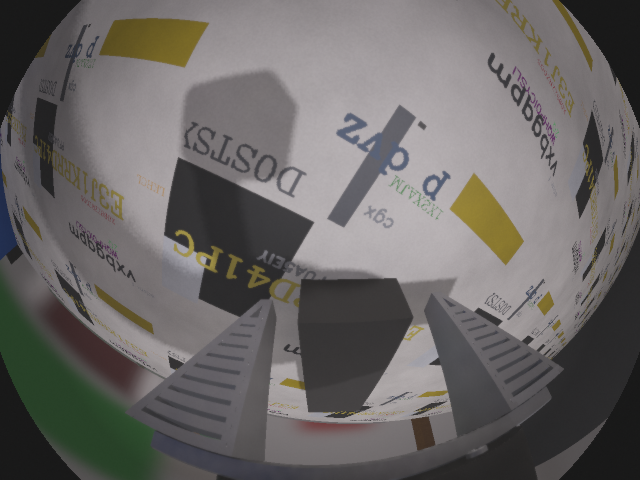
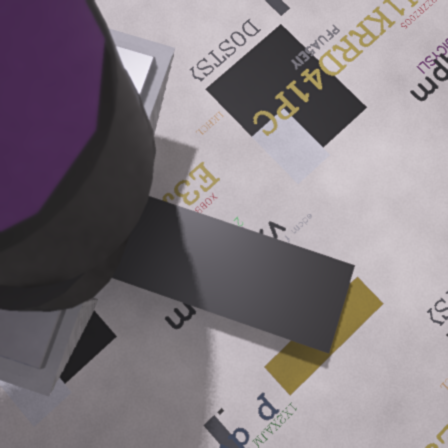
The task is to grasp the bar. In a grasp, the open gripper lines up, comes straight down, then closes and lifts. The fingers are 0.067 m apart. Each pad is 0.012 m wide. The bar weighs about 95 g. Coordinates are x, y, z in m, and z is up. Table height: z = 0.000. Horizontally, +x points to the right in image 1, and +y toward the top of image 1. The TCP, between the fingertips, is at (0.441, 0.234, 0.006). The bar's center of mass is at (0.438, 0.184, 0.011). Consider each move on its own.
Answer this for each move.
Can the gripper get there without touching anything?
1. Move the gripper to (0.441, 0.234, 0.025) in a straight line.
Yes
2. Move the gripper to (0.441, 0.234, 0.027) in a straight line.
Yes
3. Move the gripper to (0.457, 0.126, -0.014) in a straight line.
No
